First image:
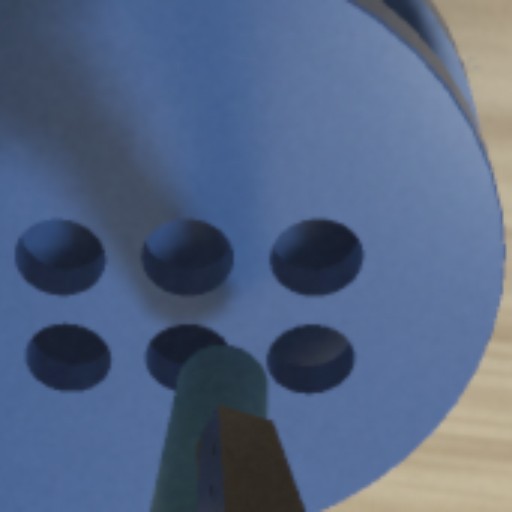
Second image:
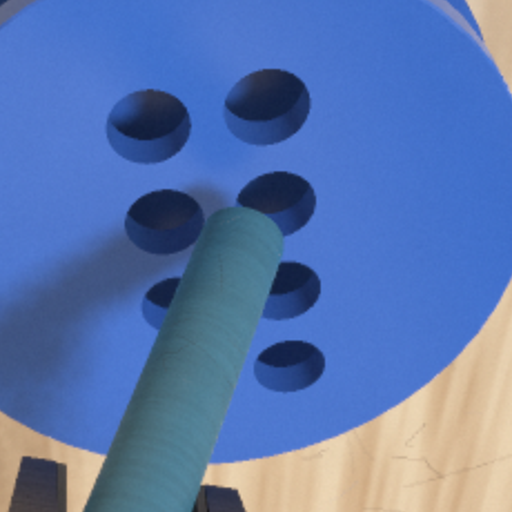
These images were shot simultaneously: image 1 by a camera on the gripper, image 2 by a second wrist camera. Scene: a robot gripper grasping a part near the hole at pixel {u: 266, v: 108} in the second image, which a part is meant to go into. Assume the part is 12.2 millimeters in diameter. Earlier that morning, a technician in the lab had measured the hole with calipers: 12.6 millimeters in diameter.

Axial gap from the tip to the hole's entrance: 13.9 mm
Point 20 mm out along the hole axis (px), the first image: (316, 451)
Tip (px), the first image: (222, 388)

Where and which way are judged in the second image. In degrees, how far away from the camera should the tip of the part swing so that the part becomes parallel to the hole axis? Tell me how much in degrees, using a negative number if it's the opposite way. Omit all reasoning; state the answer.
1

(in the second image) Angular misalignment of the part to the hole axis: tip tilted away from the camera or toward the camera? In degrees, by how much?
Toward, 1°
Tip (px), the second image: (242, 240)
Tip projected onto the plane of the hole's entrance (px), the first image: (223, 326)
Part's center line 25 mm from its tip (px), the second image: (195, 361)
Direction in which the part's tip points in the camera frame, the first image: [0.11, -0.35, 0.93]
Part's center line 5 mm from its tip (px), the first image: (221, 400)

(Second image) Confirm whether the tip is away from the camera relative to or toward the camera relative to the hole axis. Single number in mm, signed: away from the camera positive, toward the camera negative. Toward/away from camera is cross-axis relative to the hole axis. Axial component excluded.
12.1

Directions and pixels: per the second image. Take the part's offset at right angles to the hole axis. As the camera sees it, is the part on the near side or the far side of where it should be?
the far side
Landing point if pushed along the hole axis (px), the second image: (234, 185)
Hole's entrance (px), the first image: (310, 359)

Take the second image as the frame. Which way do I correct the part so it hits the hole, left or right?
right

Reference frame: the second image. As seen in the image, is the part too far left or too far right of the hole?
Too far left
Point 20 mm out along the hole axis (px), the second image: (282, 186)
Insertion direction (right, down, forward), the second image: [0.01, -0.71, 0.70]
